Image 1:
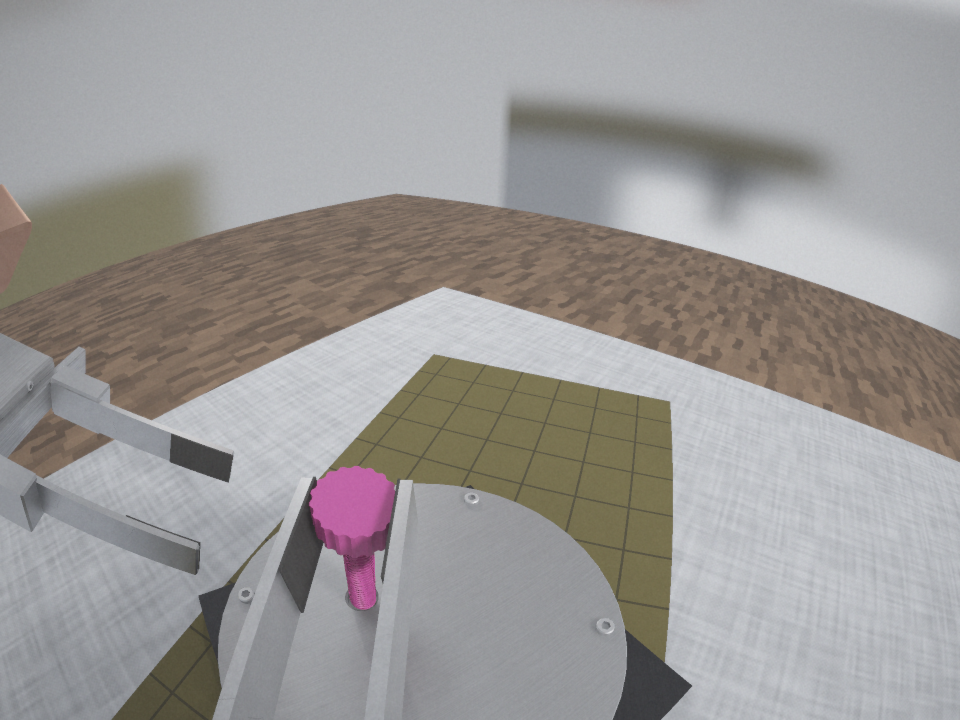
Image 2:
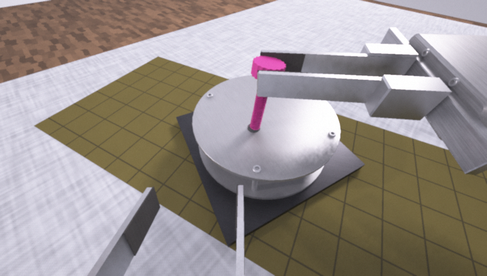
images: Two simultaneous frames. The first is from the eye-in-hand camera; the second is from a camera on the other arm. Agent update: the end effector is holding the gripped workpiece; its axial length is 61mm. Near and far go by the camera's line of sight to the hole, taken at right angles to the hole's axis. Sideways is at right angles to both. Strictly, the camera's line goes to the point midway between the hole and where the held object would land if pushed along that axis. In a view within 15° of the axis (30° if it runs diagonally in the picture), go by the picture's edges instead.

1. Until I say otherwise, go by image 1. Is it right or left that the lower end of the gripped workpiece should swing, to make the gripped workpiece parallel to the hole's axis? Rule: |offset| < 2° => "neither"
right

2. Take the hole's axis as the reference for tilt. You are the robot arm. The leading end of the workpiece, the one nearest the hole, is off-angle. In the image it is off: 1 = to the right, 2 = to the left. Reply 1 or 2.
2
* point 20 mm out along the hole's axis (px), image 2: [254, 112]
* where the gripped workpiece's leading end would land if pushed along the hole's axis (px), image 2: [254, 127]
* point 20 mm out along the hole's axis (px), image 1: [353, 566]
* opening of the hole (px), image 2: [253, 127]

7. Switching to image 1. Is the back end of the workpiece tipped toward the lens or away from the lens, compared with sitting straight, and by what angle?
Toward the lens, 8°

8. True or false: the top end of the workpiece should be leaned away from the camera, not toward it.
True
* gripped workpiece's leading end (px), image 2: [254, 126]
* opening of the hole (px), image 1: [361, 596]
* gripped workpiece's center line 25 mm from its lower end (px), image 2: [259, 104]

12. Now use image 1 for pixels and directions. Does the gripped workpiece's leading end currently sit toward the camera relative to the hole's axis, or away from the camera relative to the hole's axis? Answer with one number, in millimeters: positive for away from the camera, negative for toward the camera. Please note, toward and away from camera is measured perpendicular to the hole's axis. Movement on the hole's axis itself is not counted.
-1
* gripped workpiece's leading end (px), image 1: [363, 598]
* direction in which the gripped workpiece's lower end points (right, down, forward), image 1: [-0.16, 0.81, 0.56]
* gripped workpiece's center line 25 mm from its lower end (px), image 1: [359, 566]
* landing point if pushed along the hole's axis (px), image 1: [363, 599]

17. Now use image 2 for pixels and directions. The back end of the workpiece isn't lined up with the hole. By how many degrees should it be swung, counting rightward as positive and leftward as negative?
-6°

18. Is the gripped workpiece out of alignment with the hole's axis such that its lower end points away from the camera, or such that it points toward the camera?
toward
